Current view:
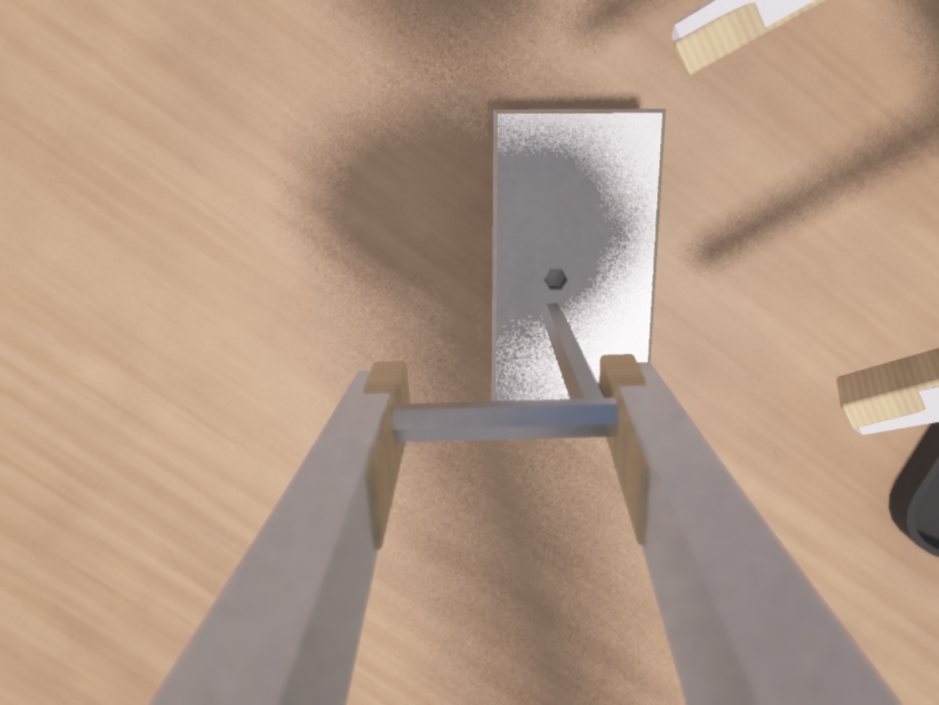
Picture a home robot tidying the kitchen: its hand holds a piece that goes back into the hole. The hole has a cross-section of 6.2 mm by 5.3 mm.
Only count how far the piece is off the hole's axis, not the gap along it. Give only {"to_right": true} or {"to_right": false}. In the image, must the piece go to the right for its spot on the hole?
{"to_right": true}
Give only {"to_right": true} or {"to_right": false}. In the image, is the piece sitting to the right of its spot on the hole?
{"to_right": false}
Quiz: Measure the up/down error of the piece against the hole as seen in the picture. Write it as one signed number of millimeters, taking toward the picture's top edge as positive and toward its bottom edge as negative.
-6 mm
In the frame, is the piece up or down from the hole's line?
It's down from the line in the frame.
